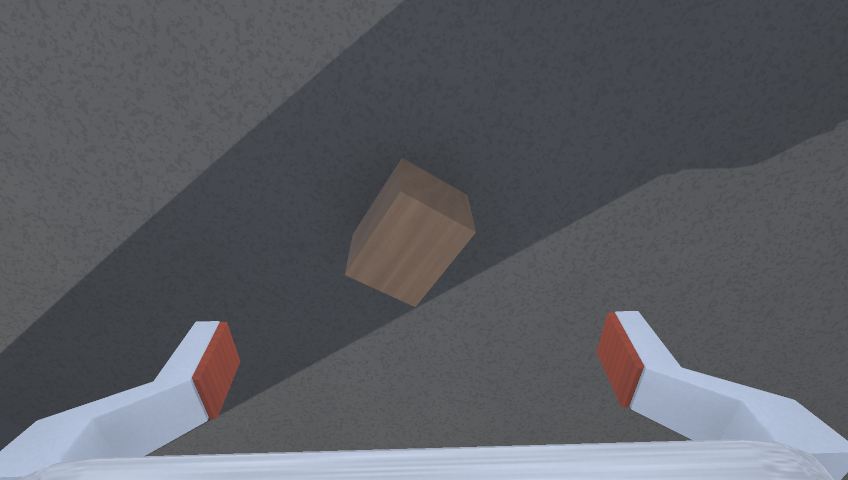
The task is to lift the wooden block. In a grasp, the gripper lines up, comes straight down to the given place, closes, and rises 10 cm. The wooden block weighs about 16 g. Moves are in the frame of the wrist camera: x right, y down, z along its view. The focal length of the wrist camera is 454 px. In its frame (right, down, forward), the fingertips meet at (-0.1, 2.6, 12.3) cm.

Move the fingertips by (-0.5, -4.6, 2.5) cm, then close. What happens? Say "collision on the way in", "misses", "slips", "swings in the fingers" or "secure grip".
slips

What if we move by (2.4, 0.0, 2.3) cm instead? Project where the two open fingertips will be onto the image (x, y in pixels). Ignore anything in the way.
(339, 325) and (648, 318)
